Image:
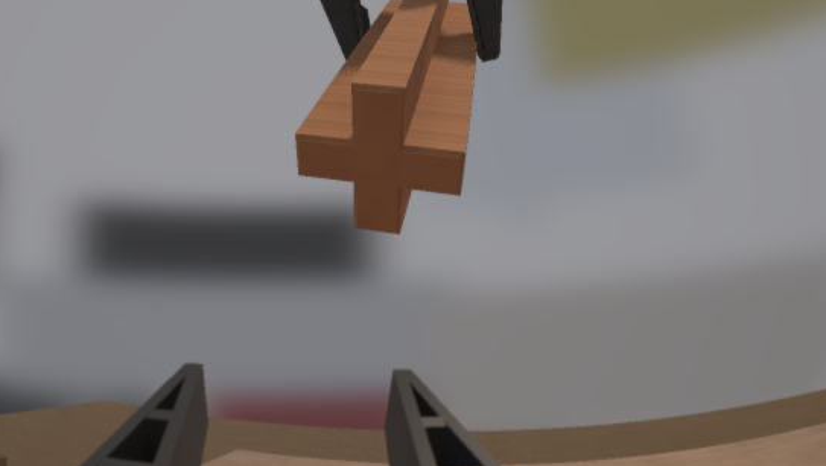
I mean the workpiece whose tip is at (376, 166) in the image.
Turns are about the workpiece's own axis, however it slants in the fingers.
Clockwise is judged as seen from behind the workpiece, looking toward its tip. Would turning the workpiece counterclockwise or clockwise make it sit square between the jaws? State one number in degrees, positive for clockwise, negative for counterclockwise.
+18.2

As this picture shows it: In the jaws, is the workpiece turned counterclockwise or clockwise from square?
Clockwise
